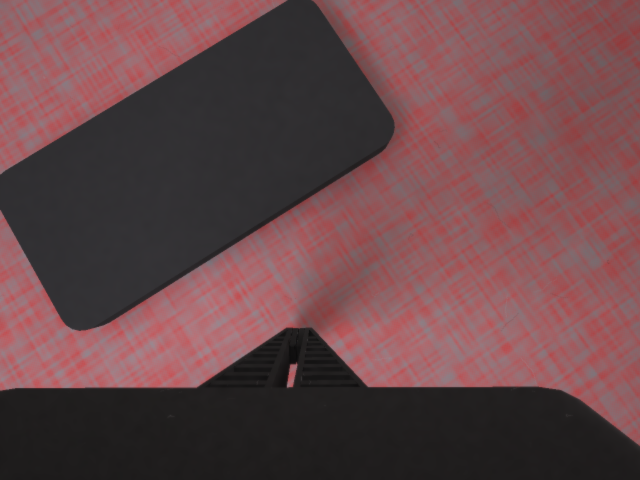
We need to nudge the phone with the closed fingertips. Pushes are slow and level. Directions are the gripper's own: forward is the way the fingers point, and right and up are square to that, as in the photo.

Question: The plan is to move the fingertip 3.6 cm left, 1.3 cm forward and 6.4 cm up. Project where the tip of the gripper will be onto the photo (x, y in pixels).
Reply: (213, 178)

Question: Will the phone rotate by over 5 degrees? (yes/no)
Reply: no

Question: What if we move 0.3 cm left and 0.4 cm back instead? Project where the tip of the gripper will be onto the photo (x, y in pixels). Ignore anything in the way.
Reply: (291, 340)
